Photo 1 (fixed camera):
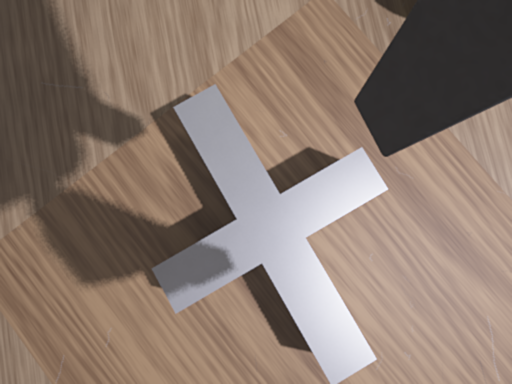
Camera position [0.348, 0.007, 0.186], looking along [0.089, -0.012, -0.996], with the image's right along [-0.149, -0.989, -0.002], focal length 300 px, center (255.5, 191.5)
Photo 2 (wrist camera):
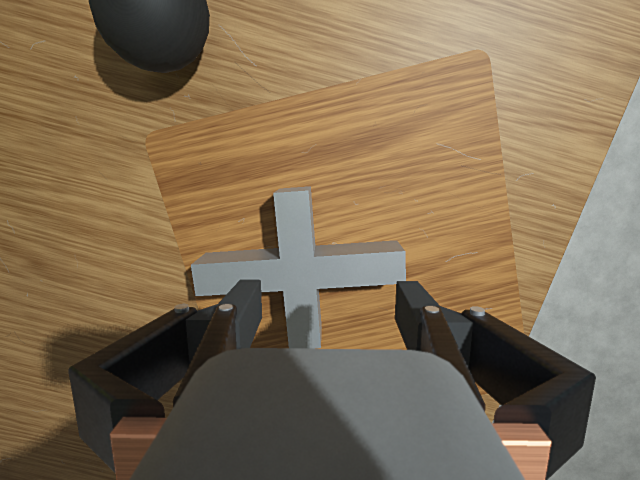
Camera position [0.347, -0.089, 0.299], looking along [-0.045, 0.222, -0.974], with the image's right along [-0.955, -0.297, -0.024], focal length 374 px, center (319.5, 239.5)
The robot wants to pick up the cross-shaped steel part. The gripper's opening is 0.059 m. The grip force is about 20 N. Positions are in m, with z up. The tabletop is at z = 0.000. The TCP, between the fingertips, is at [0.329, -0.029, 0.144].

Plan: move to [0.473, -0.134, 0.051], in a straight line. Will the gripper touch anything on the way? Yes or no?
Yes
